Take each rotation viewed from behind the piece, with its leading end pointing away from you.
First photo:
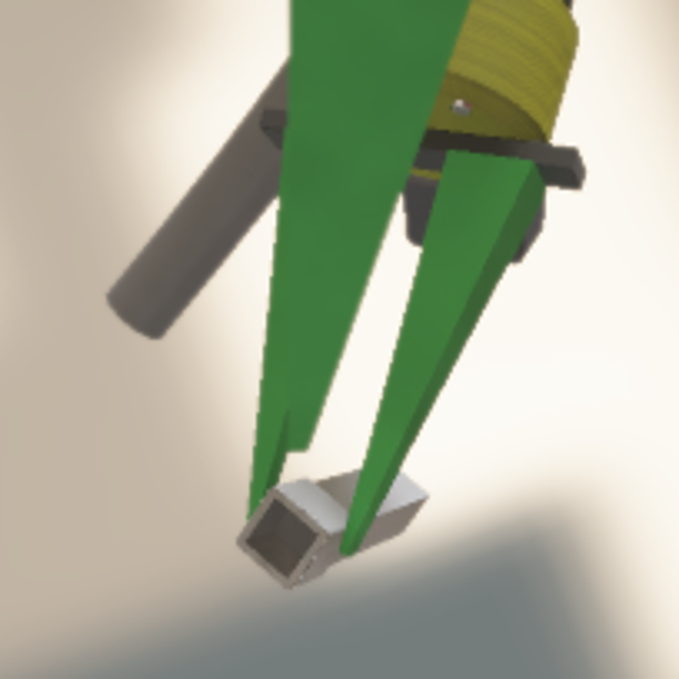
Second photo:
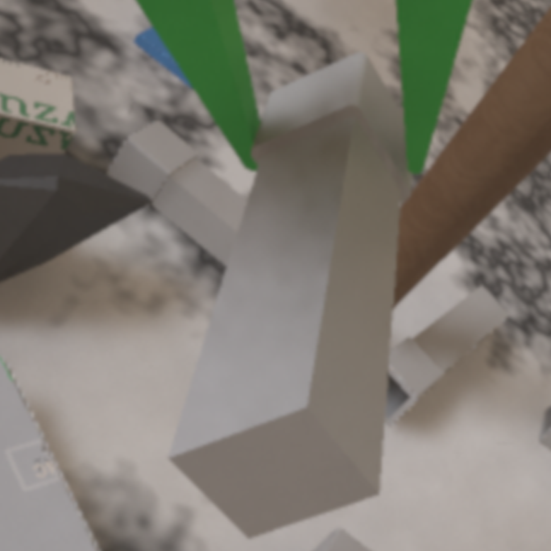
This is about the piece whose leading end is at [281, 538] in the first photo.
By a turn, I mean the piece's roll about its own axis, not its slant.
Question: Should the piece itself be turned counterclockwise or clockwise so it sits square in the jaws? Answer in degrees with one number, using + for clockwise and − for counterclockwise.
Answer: 26.4

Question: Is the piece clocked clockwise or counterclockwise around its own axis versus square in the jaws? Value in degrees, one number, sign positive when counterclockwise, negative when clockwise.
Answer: 26.4
